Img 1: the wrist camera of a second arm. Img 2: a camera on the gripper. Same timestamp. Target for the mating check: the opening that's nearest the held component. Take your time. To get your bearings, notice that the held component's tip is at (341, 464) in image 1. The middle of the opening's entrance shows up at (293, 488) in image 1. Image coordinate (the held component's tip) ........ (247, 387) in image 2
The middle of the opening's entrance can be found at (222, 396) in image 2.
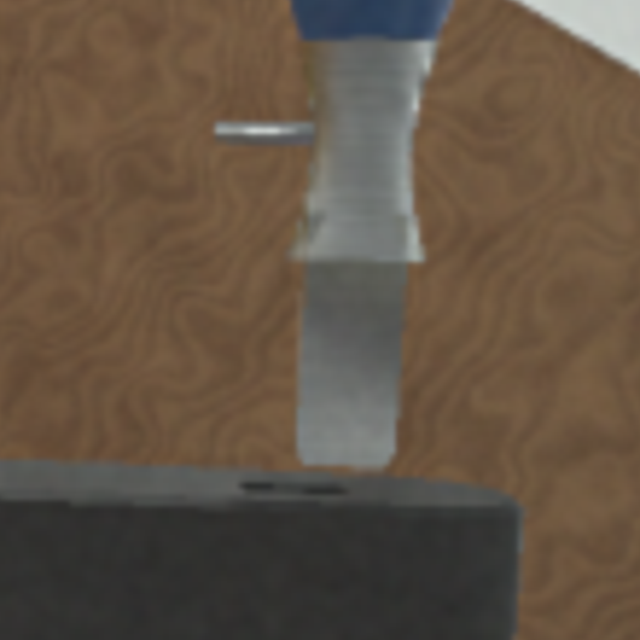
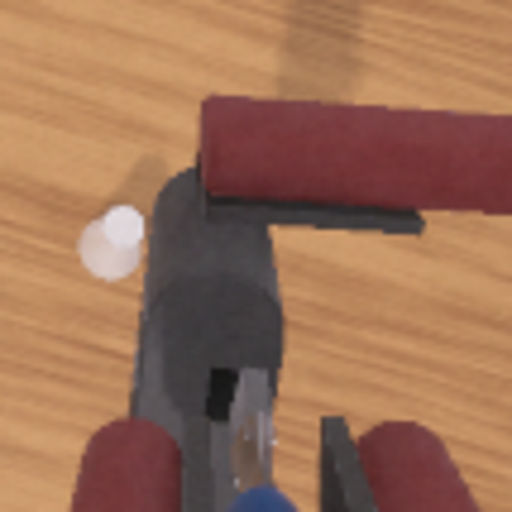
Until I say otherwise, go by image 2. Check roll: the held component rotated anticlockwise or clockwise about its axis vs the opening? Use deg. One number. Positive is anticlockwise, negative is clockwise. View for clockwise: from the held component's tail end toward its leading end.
-6.8

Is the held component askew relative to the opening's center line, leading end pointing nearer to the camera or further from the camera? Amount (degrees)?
0.0°
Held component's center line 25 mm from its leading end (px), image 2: (257, 506)

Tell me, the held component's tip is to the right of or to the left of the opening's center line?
Right

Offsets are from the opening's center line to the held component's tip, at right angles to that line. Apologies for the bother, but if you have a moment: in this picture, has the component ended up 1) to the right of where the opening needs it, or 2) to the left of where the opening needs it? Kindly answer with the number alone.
1
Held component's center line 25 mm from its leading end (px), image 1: (364, 89)
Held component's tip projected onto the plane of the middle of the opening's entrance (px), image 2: (247, 379)

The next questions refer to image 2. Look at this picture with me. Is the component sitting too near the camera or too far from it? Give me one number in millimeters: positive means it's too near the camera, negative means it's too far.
+2.0 mm

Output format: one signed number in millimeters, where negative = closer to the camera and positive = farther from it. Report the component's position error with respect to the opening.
-2.0
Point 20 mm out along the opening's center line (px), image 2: (227, 486)
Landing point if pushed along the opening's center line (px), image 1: (339, 495)
